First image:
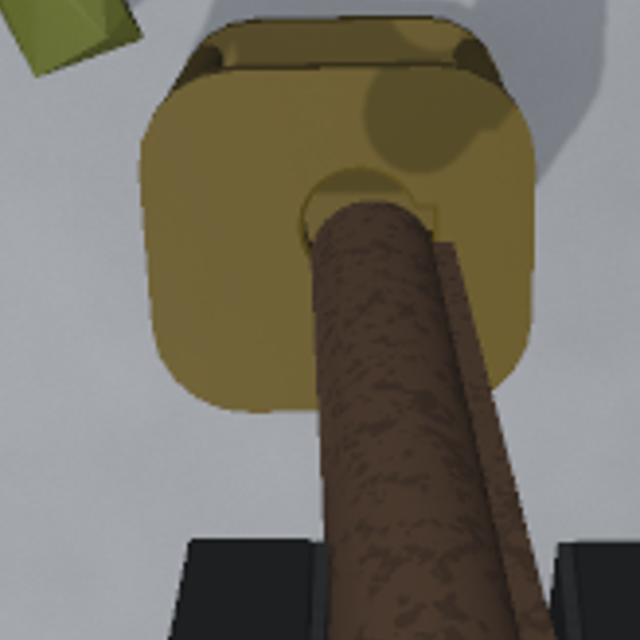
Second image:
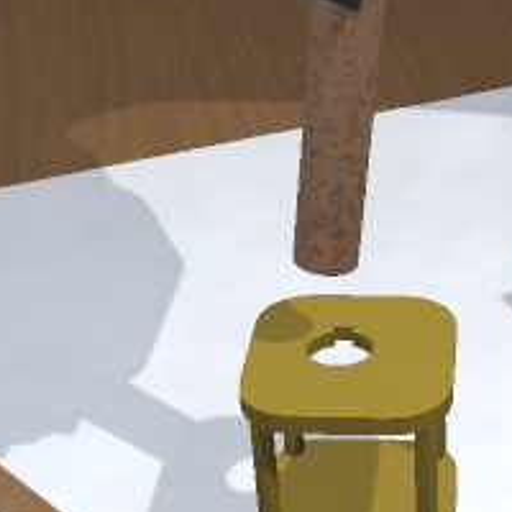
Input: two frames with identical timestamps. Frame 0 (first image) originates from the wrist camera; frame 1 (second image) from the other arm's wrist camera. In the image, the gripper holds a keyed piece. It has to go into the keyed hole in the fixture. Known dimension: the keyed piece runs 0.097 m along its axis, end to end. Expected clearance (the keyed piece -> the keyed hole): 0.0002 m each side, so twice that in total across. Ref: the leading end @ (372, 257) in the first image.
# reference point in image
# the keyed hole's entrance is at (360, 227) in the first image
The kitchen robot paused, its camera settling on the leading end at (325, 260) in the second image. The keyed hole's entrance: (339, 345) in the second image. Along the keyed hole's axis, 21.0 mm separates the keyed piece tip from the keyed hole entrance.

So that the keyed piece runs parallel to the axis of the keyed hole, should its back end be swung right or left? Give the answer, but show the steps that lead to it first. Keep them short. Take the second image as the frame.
Leading end at (325, 260)
50 mm back along its center line: (345, 38)
If it were straight, that would be at (312, 39)
The difference has a component of 33.3 px right
At about 5.01 px/mm, that's 33.3 / 5.01 = 6.6 mm
Its back end leans asin(6.6 / 50) = 8° that way, so its leading end points left
So: left
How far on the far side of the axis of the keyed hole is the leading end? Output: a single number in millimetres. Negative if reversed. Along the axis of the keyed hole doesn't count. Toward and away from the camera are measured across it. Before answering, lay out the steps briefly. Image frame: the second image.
The second image: leading end at (325, 260), keyed hole at (339, 345)
The first image: leading end at (372, 257), keyed hole at (360, 227)
Let g be the gap along the axis, d the offset away from the second image's camera, and s the offset to the right in the second image
s ≈ -2.0 mm
In the second image it looks 18.7 mm out along the axis: 0.85 g + 0.53 d = 18.7
In the first image it looks 1.3 mm across the axis (right is positive): 0.99 d + 0.14 s = 1.3
Solving: g = 21.0 mm, d = 1.6 mm
So: 1.6
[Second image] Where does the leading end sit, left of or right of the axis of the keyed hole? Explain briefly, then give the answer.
Leading end at (325, 260), keyed hole at (339, 345)
Gap along the axis ≈ 21.0 mm
Pushed straight in, it lands at (330, 342)
Its miss has a component of 9.1 px left
Scale that way ≈ 4.44 px/mm
Offset = 9.1 / 4.44 = 2.0 mm
So: left
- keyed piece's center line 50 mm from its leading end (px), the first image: (404, 494)
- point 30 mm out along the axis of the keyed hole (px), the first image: (361, 300)
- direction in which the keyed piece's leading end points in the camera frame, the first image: [-0.06, -0.50, 0.86]
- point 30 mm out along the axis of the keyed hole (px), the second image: (333, 226)
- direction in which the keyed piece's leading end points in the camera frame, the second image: [-0.13, 0.83, 0.54]
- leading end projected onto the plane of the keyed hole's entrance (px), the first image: (370, 210)
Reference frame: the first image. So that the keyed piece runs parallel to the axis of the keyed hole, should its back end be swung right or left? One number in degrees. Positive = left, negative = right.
2
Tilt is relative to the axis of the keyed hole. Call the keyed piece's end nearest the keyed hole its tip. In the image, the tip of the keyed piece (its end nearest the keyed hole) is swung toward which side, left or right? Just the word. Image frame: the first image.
left
